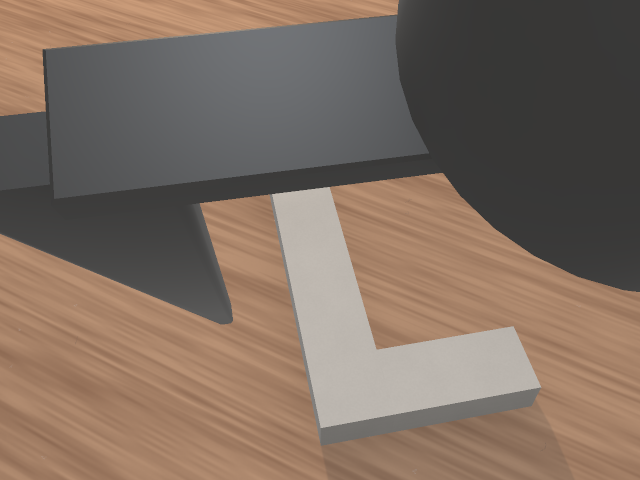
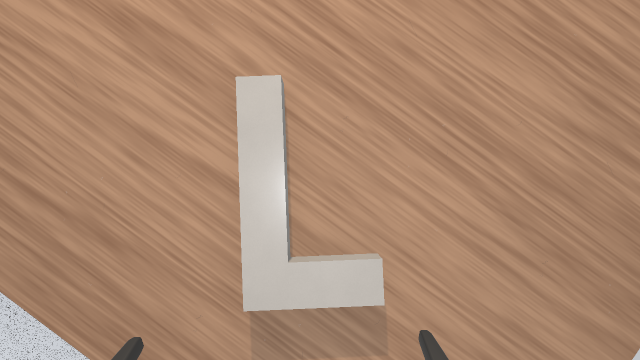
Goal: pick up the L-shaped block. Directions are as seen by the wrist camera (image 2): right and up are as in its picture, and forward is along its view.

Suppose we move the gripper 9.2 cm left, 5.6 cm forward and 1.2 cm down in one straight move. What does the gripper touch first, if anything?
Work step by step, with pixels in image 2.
Path of the gripper's tip: [281, 338] to [134, 308]
Height above the table: 7.6 cm to 1.9 cm
Nothing is in the way.
Answer: Nothing

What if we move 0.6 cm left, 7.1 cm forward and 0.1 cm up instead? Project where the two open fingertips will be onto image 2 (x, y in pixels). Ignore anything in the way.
[199, 279] and [372, 275]

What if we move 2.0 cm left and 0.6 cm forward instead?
[101, 334] and [365, 327]

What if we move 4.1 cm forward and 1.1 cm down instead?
[187, 321] and [394, 316]

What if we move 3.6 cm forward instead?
[183, 304] and [396, 299]

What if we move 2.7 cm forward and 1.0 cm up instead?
[175, 292] and [400, 287]

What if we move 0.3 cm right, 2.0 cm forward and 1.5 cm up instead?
[174, 287] and [411, 281]
